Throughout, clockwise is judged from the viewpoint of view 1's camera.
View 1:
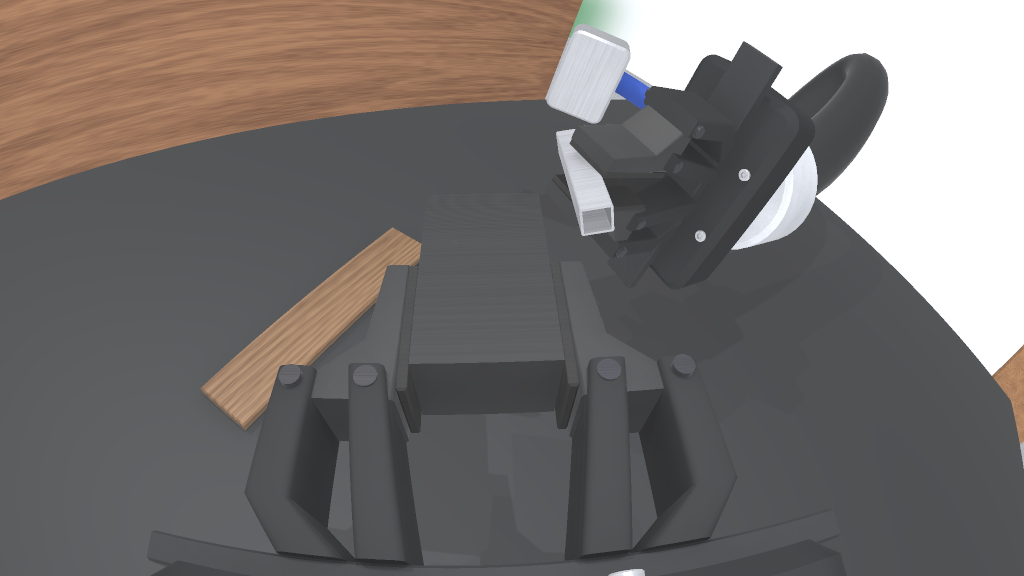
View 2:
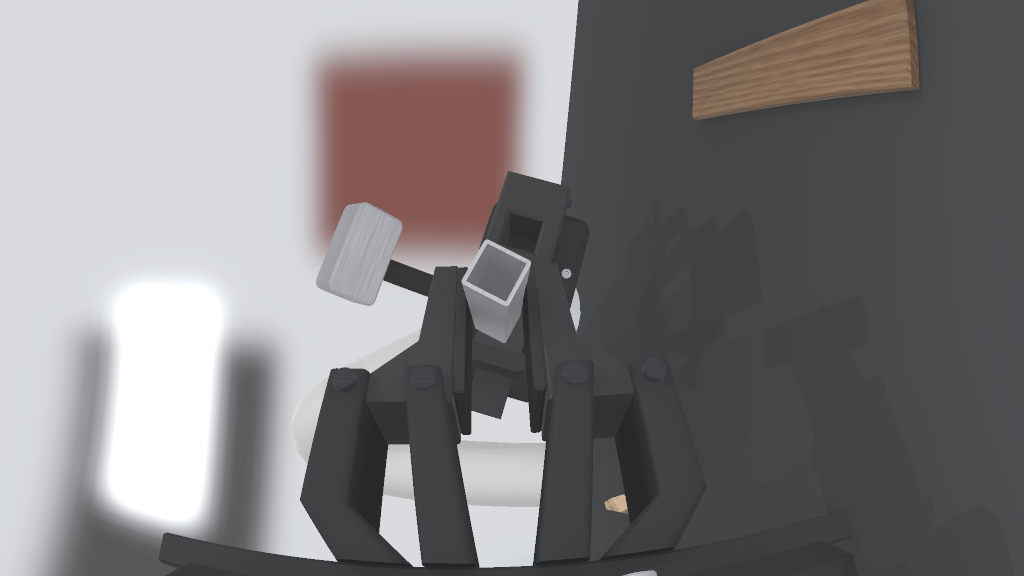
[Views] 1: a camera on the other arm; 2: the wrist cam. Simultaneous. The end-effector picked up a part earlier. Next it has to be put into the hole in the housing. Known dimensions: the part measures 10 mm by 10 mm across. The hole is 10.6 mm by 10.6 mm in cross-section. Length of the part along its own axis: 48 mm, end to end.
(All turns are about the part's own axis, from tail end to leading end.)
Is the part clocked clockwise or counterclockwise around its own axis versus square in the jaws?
counterclockwise

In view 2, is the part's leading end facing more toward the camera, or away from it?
away

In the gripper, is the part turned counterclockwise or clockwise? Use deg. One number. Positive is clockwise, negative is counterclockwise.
-30
